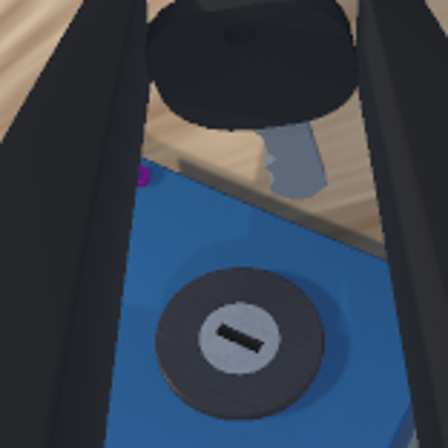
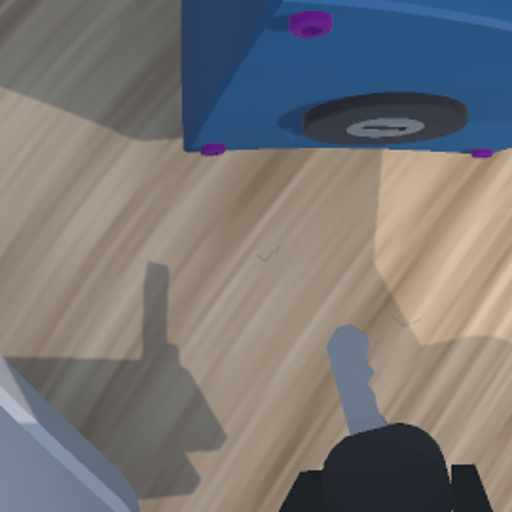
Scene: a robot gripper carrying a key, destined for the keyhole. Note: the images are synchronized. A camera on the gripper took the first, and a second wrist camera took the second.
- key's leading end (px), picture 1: (301, 192)
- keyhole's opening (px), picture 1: (239, 338)
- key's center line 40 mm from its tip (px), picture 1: (244, 36)
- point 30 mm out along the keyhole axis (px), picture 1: (232, 256)
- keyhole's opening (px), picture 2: (385, 127)
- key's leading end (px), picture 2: (343, 326)
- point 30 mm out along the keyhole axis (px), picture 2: (394, 279)
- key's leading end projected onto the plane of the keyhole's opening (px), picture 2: (332, 140)
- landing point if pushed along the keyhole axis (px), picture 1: (298, 307)
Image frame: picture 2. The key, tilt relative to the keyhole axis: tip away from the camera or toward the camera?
away
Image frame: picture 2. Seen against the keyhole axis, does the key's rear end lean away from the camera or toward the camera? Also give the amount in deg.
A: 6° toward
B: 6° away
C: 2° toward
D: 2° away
A
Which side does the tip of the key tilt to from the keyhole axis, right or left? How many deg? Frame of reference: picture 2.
left, 11°
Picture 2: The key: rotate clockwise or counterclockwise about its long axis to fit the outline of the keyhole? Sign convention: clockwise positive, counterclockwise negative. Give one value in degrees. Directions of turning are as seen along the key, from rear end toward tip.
29
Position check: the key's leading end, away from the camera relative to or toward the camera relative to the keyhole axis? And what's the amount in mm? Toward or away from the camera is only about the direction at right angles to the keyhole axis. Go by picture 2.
away, 7.3 mm
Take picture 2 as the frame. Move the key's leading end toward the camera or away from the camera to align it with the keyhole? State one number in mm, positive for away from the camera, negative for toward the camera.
-7.3
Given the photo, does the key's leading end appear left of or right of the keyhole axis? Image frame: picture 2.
left
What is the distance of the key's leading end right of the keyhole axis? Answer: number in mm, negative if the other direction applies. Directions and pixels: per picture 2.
-10.4
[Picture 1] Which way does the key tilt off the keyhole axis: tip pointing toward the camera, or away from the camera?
away
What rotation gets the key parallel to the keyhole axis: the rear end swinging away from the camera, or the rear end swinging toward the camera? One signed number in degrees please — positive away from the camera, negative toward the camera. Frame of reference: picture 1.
5
